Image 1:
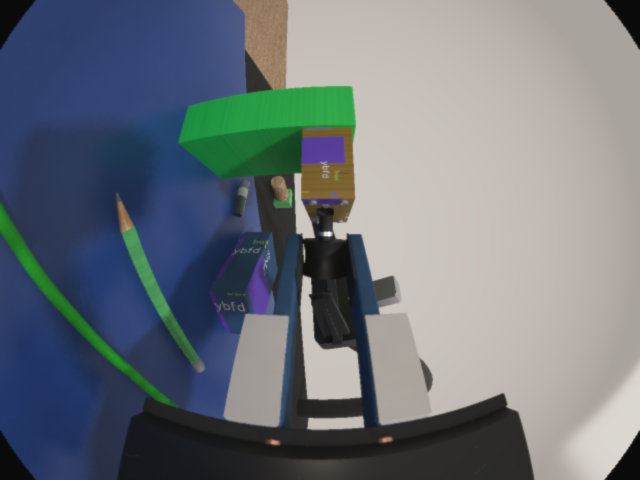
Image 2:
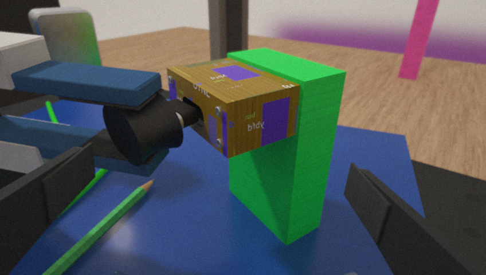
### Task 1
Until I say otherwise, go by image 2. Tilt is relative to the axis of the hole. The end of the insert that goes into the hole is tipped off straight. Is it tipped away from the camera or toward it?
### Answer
away

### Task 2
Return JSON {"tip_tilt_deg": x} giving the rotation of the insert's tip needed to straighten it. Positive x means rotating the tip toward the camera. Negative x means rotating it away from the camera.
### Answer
{"tip_tilt_deg": 8}

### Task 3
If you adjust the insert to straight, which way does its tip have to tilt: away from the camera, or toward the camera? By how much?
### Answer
Toward the camera, 8 degrees

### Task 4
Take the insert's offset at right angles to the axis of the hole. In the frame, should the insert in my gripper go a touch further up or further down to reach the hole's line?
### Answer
down

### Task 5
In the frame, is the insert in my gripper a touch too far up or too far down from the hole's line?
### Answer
up

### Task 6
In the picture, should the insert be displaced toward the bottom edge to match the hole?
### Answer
Yes

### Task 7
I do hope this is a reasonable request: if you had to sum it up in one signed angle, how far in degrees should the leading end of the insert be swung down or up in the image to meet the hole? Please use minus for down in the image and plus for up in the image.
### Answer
-7°

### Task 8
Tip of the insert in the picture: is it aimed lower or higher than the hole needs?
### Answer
higher

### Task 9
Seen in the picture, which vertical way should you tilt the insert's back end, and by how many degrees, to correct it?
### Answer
Up, 7°
